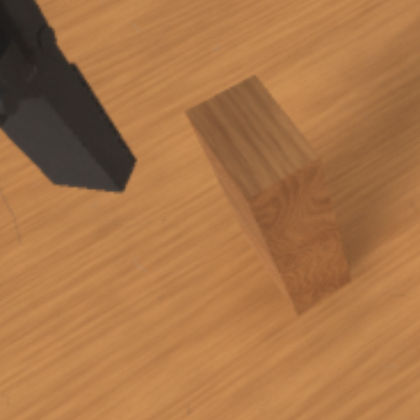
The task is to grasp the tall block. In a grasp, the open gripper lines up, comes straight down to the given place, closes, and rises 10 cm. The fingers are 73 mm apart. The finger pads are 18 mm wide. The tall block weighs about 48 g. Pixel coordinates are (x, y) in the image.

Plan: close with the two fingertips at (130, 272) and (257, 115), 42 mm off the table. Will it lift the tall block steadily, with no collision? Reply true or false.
false
